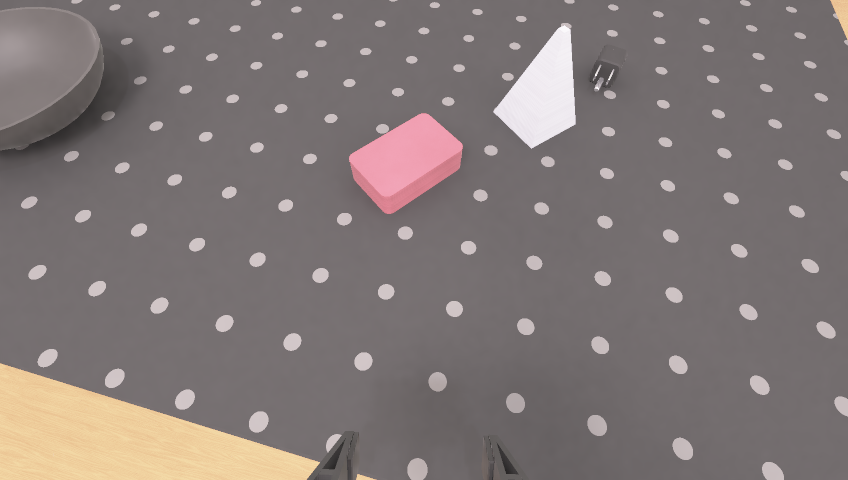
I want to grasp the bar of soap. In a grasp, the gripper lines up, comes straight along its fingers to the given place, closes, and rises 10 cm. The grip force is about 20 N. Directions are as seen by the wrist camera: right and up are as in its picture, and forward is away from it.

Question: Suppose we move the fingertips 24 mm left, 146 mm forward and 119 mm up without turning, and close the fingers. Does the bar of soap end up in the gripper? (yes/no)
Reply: no
